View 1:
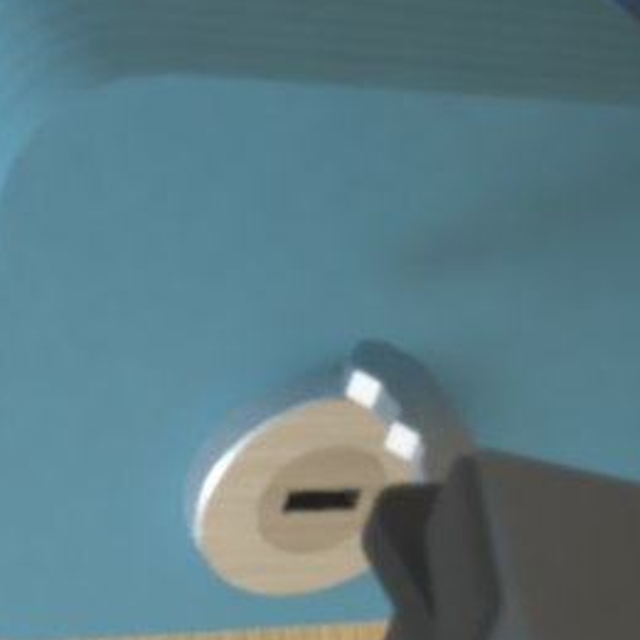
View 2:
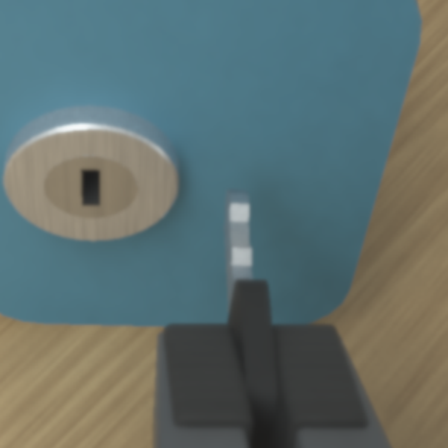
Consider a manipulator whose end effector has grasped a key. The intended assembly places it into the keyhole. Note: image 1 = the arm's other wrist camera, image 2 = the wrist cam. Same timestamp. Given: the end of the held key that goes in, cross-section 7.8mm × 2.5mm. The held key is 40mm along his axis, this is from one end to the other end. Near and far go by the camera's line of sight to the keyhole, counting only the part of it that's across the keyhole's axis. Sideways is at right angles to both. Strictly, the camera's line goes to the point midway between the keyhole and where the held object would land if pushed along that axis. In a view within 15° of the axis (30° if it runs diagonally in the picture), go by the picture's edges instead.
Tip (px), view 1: (367, 351)
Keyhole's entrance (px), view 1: (322, 500)
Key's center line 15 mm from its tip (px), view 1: (433, 458)
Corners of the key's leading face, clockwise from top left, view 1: (359, 339), (383, 340), (374, 363), (351, 362)
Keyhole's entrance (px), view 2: (90, 187)
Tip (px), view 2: (235, 194)
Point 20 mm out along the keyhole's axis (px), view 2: (85, 299)
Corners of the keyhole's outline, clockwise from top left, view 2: (80, 169), (100, 169), (100, 205), (81, 205)
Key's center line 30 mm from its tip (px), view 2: (247, 376)
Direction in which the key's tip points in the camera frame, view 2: [0.05, -0.76, 0.64]
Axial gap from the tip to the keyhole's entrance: 4 mm
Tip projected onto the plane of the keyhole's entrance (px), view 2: (234, 176)
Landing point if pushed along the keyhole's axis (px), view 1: (352, 328)
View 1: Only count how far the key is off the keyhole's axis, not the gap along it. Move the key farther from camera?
Yes
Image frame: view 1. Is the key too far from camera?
No
